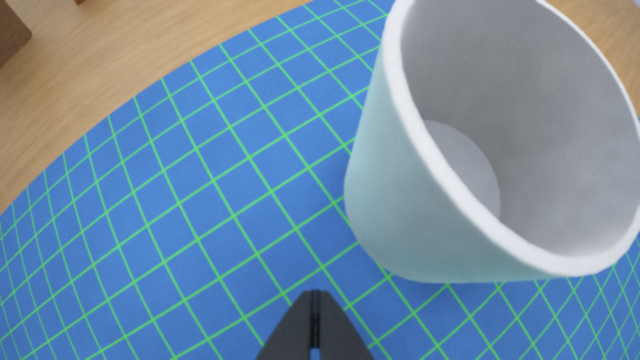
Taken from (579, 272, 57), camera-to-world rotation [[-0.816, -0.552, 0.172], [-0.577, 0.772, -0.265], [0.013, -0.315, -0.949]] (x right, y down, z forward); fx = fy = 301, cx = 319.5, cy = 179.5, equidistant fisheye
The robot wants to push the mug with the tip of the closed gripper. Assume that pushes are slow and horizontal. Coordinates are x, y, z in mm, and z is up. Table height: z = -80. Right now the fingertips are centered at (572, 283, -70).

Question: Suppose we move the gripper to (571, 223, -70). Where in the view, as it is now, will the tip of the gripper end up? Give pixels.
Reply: (392, 195)

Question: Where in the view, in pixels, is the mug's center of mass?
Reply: (477, 166)

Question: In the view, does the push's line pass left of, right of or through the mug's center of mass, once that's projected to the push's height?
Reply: Left of it

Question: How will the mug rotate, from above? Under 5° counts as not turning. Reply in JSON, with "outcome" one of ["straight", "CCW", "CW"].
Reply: {"outcome": "CW"}
